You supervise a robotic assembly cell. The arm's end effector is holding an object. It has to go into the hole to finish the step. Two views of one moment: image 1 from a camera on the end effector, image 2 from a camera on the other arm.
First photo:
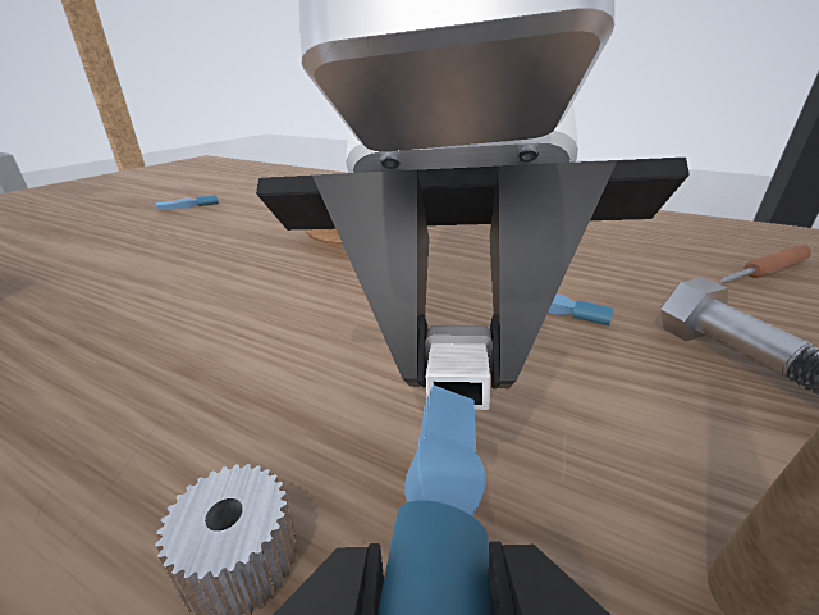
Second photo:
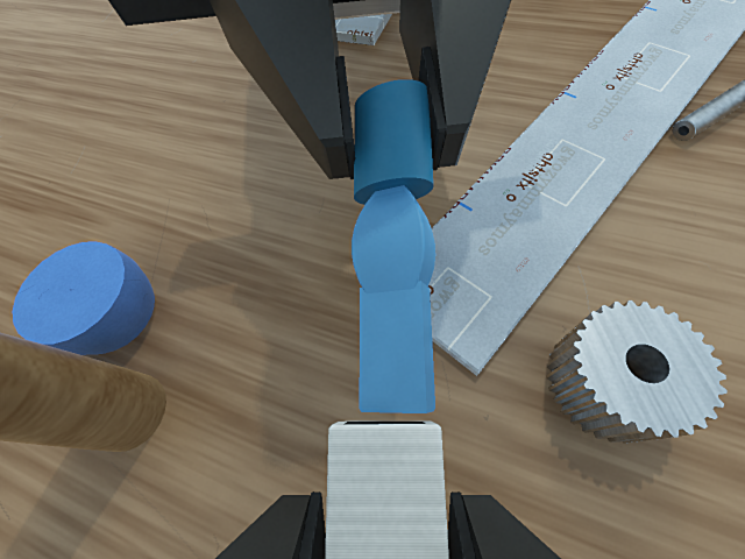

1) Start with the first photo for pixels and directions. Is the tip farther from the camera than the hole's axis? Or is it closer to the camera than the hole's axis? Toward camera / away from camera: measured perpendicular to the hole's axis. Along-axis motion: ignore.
Farther
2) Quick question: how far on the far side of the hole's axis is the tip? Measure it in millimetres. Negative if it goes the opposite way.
1.0
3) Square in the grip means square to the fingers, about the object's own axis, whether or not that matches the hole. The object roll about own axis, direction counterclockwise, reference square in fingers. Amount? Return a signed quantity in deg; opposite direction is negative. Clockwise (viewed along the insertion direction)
-22
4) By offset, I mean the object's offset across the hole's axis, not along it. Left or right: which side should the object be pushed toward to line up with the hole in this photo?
right
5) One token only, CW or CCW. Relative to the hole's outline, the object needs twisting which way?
CCW
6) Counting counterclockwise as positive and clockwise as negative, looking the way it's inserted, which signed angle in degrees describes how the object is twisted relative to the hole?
-22°
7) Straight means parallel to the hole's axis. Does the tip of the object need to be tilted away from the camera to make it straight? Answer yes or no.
no
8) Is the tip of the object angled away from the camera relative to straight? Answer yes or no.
yes
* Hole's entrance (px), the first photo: (457, 393)
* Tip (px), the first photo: (449, 400)
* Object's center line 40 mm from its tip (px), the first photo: (438, 583)
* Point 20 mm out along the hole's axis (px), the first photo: (456, 460)
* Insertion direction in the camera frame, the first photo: [0.12, -0.36, 0.93]
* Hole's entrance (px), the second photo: (384, 422)
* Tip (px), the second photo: (397, 411)
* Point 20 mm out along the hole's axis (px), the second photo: (382, 274)
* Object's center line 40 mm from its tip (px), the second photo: (391, 148)
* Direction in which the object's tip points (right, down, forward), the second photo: [0.01, 0.96, -0.27]
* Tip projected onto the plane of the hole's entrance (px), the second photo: (398, 422)
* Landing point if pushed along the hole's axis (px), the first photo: (449, 396)
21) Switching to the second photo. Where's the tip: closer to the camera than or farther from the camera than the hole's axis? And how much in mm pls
Farther, 1.0 mm
